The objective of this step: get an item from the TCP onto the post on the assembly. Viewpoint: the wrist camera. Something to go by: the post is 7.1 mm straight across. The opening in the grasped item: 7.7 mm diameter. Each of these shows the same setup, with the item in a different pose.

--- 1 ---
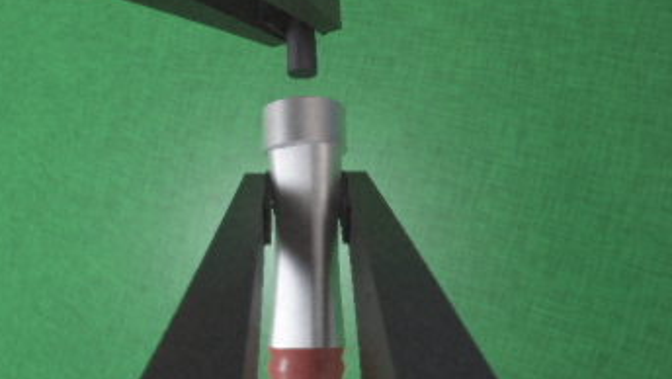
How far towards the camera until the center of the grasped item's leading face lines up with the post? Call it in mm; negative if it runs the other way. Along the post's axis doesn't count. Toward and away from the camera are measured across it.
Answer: 0.0
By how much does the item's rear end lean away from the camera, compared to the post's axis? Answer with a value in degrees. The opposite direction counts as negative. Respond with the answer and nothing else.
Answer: 0.0
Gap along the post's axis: 8.9 mm

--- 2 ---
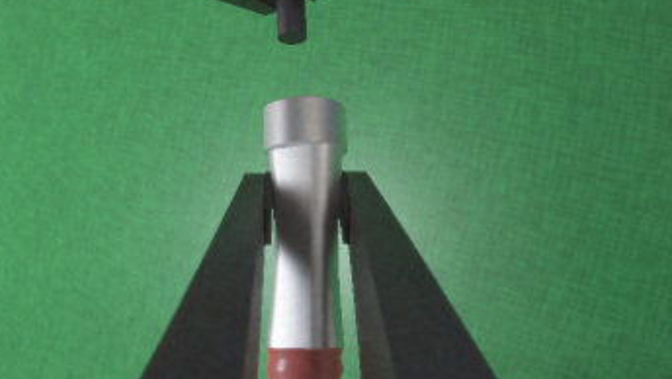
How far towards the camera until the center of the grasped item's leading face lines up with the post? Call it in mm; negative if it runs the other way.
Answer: +1.8
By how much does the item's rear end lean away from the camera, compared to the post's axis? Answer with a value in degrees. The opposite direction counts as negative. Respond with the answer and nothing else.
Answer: +0.7
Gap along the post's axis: 17.3 mm

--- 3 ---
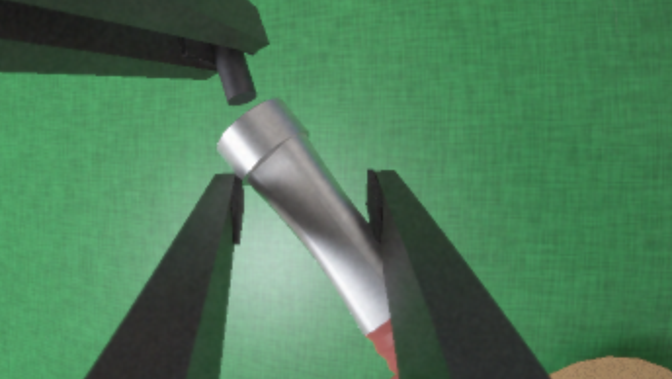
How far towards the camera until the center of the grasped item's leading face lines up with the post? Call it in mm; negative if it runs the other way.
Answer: +2.6
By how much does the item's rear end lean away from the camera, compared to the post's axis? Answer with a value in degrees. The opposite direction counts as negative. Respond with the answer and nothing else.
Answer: -0.3
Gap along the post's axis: 5.7 mm
